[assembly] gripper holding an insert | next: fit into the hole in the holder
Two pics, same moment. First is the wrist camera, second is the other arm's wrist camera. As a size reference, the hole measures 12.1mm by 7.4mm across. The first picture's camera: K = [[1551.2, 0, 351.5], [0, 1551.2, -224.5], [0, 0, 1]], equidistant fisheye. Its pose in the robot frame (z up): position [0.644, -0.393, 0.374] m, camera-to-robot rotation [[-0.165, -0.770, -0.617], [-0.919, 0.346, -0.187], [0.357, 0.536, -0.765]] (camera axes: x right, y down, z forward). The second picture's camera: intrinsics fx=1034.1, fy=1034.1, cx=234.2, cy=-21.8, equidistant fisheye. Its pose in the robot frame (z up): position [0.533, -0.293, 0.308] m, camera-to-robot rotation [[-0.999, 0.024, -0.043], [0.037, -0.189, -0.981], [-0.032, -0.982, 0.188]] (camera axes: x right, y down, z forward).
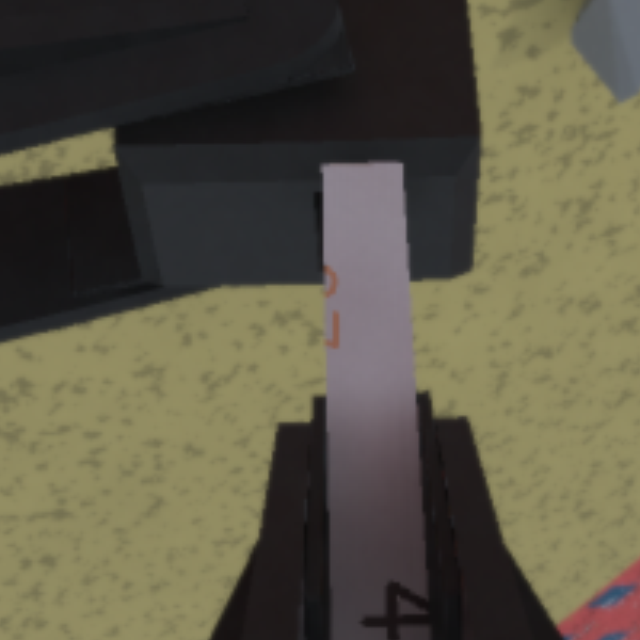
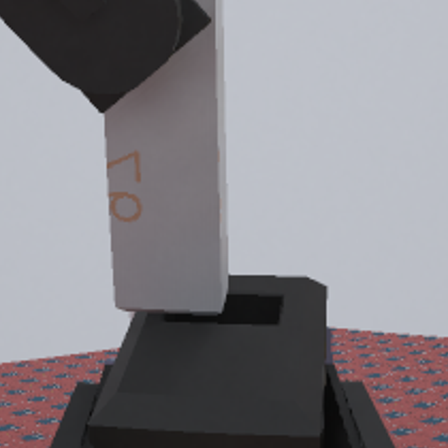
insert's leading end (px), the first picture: (362, 196)
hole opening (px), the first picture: (360, 231)
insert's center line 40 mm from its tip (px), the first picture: (379, 633)
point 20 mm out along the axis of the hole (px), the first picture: (367, 428)
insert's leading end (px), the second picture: (173, 302)
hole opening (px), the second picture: (223, 306)
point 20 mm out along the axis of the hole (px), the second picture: (219, 131)
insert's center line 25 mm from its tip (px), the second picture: (164, 81)
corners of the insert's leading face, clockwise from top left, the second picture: (133, 290), (221, 293), (215, 314), (124, 310)
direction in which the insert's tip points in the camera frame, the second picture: [0.02, 0.99, 0.15]
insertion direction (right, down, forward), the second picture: [0.02, 0.99, 0.15]
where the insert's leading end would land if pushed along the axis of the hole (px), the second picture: (173, 303)
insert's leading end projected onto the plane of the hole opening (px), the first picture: (362, 195)

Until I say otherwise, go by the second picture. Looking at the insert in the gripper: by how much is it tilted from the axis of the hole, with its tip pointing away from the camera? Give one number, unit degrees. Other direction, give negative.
0

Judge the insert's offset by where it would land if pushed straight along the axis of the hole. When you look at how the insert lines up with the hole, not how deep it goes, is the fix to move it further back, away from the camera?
No

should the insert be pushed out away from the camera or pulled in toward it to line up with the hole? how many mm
pulled in toward the camera, 1.1 mm

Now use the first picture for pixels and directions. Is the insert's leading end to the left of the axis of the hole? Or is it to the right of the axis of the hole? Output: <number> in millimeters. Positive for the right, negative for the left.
0.3
